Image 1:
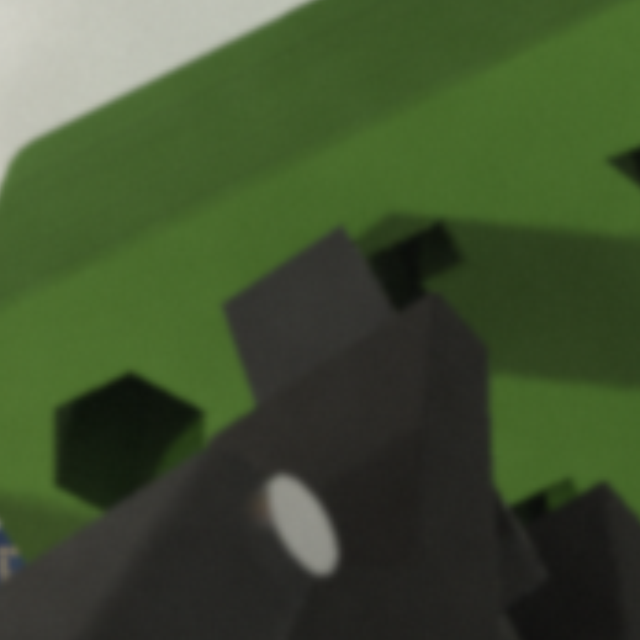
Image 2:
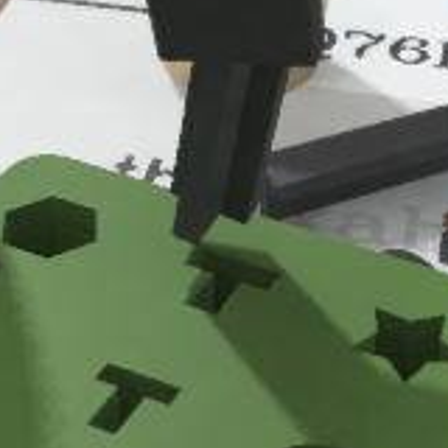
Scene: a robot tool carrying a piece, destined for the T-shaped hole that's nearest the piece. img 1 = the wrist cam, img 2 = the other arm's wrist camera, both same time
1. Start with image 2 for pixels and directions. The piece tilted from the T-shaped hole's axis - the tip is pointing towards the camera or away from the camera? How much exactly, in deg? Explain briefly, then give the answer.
If it were straight, the piece would be seen about 54° from end-on
It's seen about 49° from end-on
Its back end leans 54 - 49 = 5° towards the camera, so its tip points away from the camera
So: 5 deg away
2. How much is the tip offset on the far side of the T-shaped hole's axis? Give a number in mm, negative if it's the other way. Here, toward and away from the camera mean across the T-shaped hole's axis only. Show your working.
Image 2: tip at (201, 219), T-shaped hole at (221, 282)
Image 1: tip at (317, 315), T-shaped hole at (409, 311)
Let g be the gap along the axis, d the offset away from image 2's camera, and s the offset to the right in image 2
s ≈ -2.9 mm
In image 2 it looks 9.0 mm out along the axis: 0.78 g + 0.62 d + 0.01 s = 9.0
In image 1 it looks -0.7 mm out along the axis: 0.45 g - 0.6 d - 0.66 s = -0.7
Solving: g = 5.1 mm, d = 8.2 mm
So: 8.2
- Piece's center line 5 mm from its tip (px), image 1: (327, 337)
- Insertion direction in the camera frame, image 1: [-0.07, -0.28, 0.96]
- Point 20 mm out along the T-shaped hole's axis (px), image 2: (221, 163)
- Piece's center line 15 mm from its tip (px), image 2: (217, 137)
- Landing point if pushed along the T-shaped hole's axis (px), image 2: (201, 247)
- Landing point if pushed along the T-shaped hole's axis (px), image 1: (316, 289)
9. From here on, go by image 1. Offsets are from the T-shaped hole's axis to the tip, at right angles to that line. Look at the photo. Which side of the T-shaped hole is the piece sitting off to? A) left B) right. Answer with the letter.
A
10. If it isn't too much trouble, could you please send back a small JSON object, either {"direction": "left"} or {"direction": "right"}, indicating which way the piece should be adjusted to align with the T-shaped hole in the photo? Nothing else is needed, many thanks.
{"direction": "right"}
